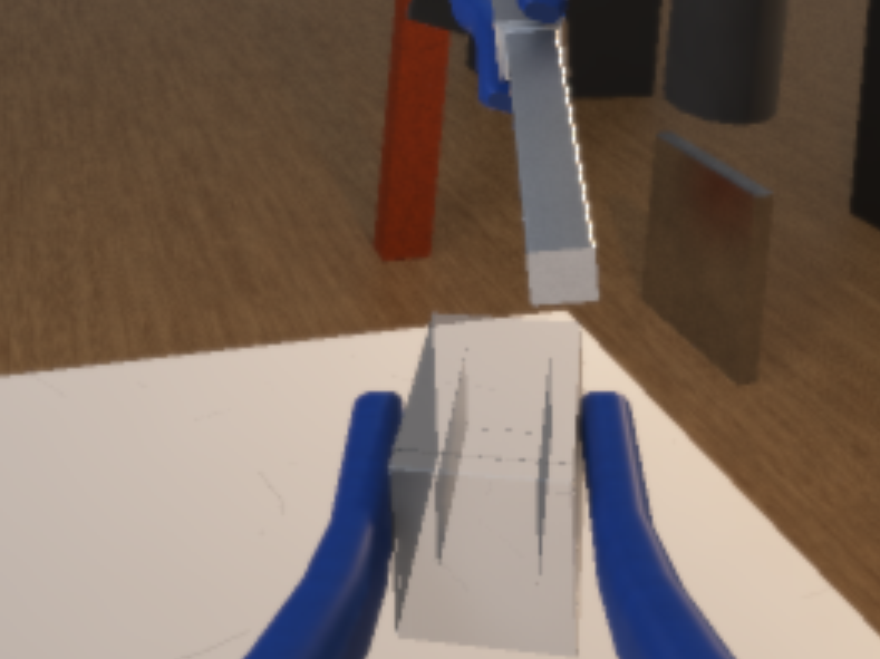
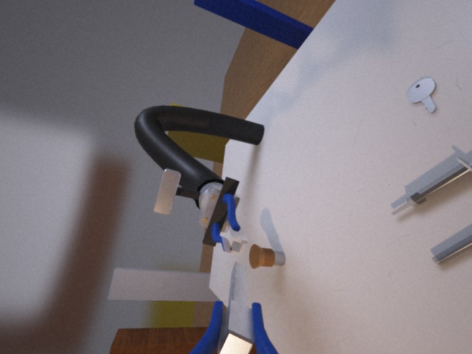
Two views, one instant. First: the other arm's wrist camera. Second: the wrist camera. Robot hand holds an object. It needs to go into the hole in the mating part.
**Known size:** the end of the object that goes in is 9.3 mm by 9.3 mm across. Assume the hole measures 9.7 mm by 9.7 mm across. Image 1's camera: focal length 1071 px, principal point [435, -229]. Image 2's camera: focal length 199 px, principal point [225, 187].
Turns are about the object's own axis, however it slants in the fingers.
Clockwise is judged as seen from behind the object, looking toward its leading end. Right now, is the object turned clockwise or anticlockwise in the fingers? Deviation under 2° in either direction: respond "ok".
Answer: Clockwise
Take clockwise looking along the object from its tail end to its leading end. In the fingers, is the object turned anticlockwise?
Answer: No
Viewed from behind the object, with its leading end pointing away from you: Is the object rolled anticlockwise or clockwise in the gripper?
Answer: Clockwise
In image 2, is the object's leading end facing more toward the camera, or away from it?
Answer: Away
